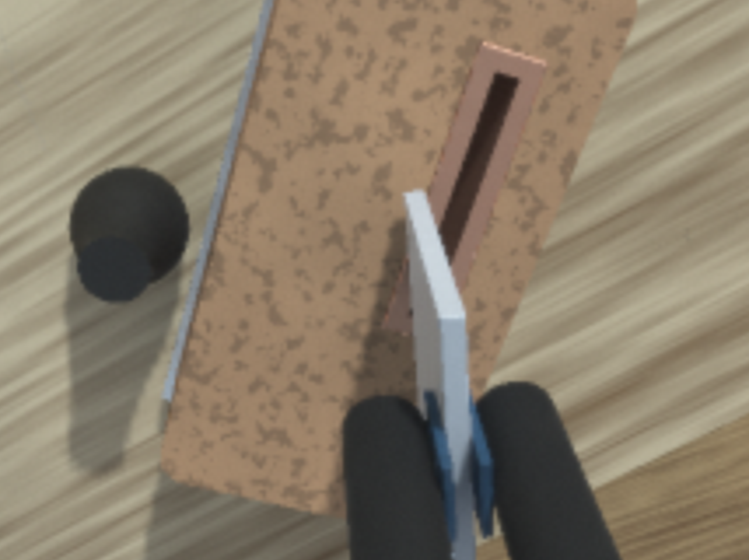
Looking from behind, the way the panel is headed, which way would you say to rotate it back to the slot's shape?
Clockwise.
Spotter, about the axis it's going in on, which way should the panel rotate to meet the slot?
Clockwise
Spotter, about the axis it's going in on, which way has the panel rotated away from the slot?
Counterclockwise
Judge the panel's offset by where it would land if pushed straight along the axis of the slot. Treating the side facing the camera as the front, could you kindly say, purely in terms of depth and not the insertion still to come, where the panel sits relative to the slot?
Behind it
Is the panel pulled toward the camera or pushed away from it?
pushed
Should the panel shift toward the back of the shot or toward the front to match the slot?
Toward the front
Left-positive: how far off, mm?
13.1 mm
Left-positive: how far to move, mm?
-13.1 mm
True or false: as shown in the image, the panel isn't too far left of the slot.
False
